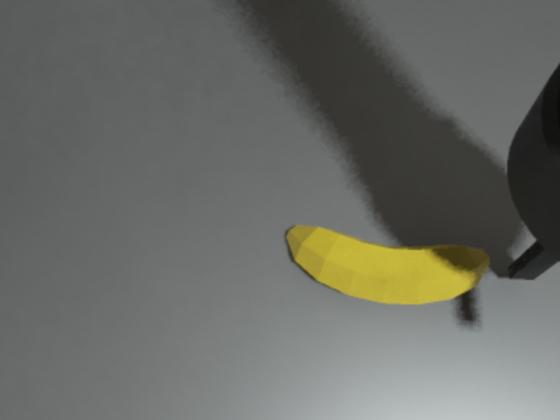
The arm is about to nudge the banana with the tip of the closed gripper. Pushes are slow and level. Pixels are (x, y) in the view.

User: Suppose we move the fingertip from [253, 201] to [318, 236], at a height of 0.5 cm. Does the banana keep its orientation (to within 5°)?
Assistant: Yes.
